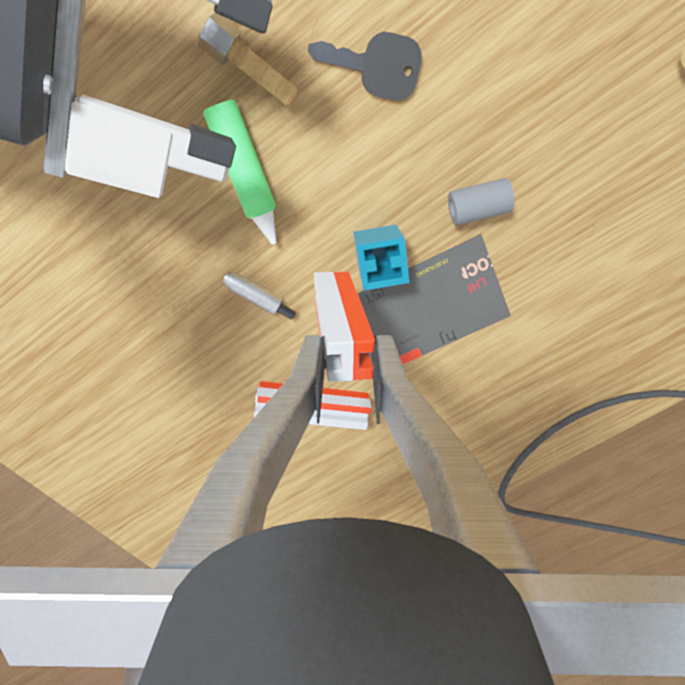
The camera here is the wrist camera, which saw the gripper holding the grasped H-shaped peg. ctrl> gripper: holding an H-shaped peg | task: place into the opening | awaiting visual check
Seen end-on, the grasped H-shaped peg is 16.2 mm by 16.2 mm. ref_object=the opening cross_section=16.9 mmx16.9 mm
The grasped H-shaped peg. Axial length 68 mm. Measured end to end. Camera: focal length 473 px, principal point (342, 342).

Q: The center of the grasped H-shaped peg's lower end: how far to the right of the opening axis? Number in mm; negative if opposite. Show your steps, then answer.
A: Tip at (331, 287), opening at (383, 264)
Gap along the axis ≈ 9.1 mm
Pushed straight in, it lands at (331, 281)
Its miss has a component of 54.9 px left
Scale that way ≈ 2.05 px/mm
Offset = 54.9 / 2.05 = 26.8 mm
Final answer: -26.8

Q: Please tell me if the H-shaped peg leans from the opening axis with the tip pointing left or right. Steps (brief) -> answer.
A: Tip at (331, 287)
50 mm back along its center line: (344, 337)
If it were straight, that would be at (335, 334)
The difference has a component of 7.9 px right
At about 2.62 px/mm, that's 7.9 / 2.62 = 3.0 mm
Its back end leans asin(3.0 / 50) = 3° that way, so its tip points left
Final answer: left

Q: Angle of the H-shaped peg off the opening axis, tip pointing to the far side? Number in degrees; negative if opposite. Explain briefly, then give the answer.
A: If it were straight, the H-shaped peg would be seen about 21° from end-on
It's seen about 23° from end-on
Its back end leans 23 - 21 = 2° to the far side, so its tip points to the near side
Final answer: -2

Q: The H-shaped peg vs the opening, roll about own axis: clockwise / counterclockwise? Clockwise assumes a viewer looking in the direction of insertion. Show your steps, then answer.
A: Across its tip, its midline runs from (315, 288) to (347, 287)
Matched to the opening, that would run from (316, 290) to (346, 284)
So it's rolled about 9° clockwise
Final answer: clockwise

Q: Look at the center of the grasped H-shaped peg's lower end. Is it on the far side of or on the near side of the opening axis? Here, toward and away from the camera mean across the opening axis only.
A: far side

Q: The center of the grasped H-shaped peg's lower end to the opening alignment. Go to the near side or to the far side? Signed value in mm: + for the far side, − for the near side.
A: -2.0

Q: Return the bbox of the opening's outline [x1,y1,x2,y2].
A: [364, 245, 401, 282]

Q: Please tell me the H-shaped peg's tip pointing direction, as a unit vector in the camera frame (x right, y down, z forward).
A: [-0.12, -0.48, 0.87]
